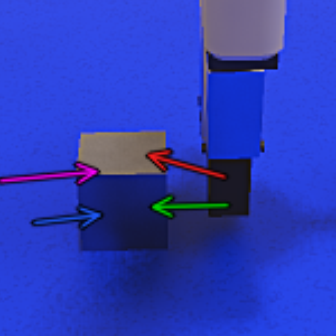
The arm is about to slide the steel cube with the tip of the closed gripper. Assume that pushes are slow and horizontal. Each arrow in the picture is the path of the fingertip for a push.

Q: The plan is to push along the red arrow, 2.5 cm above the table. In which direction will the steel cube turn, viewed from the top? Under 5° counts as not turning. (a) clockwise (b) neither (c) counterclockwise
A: c
